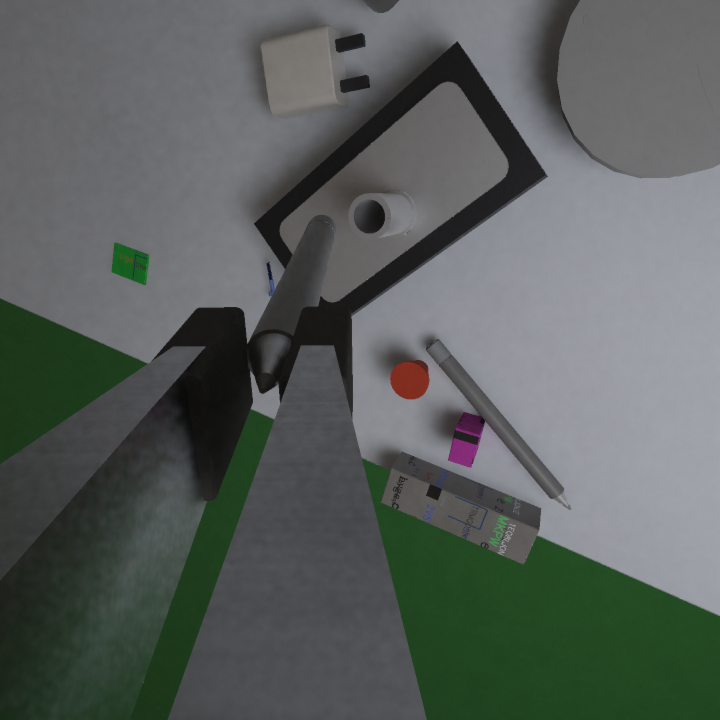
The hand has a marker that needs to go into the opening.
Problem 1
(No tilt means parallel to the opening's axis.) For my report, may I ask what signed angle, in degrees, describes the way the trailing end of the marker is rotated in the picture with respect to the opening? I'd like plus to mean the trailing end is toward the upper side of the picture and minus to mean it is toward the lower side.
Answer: -10°
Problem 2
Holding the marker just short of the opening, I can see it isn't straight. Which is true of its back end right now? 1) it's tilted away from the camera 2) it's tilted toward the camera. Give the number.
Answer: 2
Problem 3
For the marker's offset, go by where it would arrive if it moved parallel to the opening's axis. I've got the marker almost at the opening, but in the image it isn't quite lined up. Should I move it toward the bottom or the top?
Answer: top
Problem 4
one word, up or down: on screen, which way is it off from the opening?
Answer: down
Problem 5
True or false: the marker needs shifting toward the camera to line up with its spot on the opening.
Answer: False
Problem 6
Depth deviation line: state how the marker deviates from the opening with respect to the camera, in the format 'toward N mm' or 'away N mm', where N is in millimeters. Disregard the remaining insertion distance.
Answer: toward 2.0 mm
